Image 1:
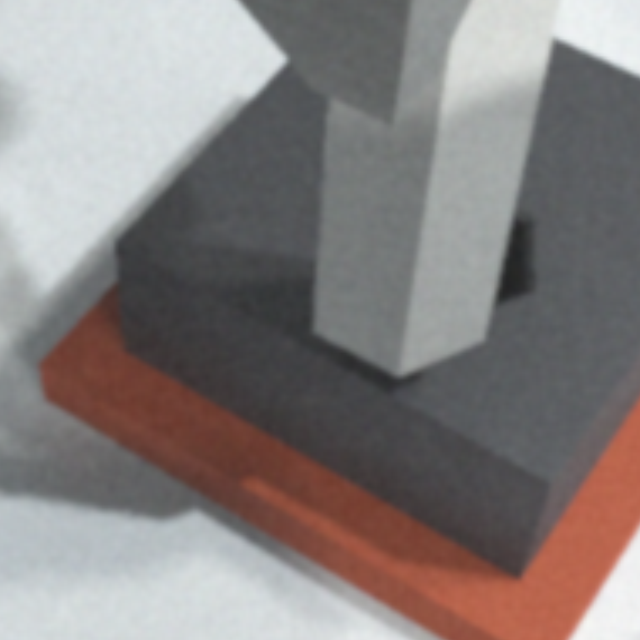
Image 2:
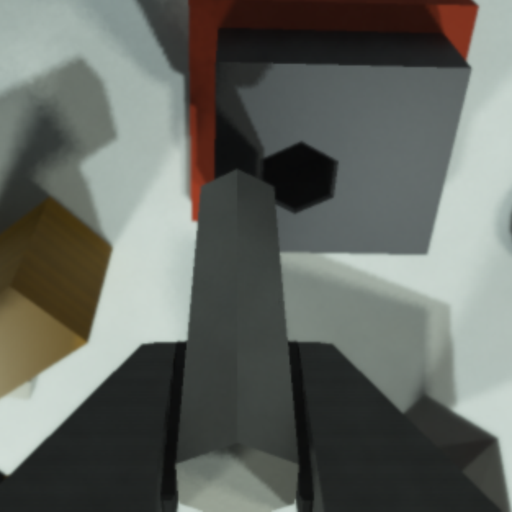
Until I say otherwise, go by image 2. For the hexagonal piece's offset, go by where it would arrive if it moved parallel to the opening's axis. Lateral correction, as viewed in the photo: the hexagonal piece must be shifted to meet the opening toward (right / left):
Right
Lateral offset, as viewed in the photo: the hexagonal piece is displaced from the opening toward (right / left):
Left
